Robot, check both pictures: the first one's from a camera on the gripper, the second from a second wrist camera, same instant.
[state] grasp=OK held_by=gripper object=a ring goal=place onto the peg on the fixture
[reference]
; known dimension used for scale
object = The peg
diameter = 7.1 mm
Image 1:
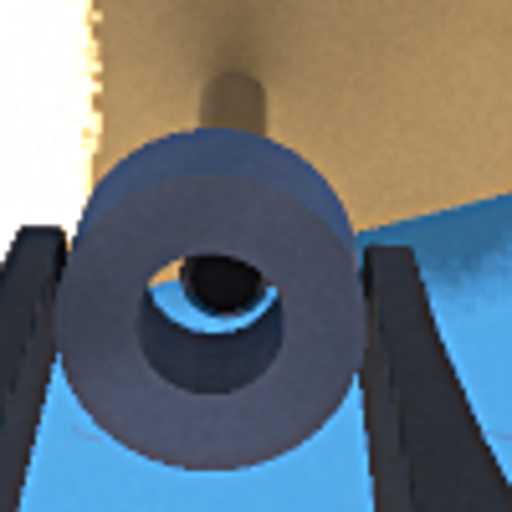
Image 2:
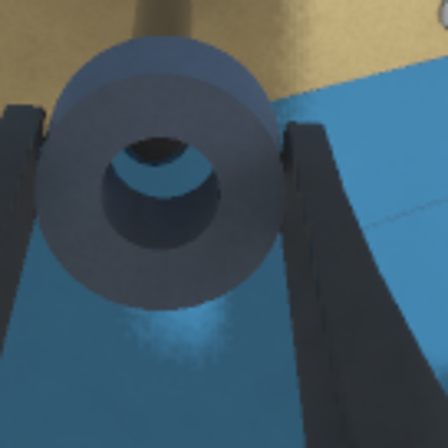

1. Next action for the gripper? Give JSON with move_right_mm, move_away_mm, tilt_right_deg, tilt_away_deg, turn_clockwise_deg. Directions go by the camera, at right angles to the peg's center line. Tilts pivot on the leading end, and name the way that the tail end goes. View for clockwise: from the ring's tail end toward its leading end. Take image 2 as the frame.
{"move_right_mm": -1.0, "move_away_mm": -1.0, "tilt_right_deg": 0, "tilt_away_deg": 0, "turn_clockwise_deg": 0}

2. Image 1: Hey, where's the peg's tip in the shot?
(225, 279)

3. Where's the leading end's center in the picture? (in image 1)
(213, 266)

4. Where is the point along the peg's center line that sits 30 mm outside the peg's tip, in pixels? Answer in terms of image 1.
(217, 440)

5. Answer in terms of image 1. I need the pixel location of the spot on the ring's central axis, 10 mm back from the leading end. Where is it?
(211, 311)

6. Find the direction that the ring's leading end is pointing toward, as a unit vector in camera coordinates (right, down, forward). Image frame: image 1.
[0.00, -0.17, 0.98]

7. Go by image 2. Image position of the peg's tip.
(154, 134)

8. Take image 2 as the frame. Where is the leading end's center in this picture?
(163, 145)

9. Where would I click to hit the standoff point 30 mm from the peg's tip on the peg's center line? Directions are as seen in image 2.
(143, 259)

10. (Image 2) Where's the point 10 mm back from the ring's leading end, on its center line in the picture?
(160, 183)

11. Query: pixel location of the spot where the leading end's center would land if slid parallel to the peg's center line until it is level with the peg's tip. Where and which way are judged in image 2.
(163, 144)

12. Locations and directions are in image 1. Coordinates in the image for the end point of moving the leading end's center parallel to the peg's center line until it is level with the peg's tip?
(213, 265)
